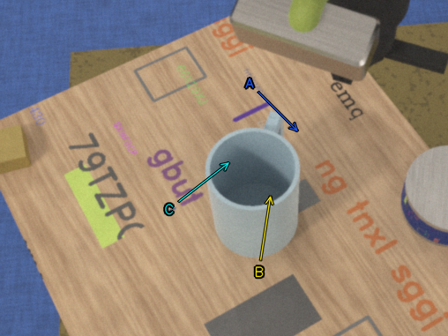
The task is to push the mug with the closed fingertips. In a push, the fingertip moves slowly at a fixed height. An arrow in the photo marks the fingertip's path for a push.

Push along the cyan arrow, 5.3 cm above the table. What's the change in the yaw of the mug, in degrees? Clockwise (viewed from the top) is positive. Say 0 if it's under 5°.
36
